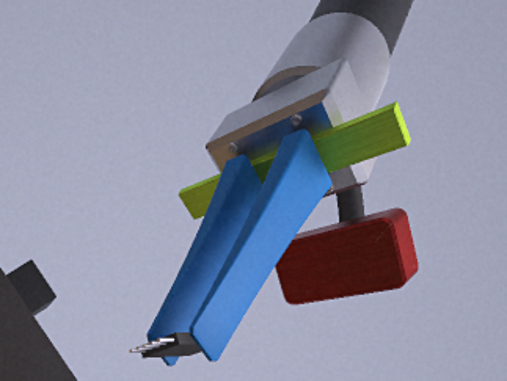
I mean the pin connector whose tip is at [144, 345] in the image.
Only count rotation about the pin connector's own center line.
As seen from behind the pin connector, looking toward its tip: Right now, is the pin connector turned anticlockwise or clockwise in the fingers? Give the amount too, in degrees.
clockwise, 9 degrees
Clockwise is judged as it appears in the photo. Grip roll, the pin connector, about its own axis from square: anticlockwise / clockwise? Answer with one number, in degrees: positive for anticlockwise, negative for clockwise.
9
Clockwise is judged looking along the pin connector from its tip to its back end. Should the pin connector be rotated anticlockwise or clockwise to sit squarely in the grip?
clockwise
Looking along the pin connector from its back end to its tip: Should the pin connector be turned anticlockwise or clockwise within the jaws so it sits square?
anticlockwise
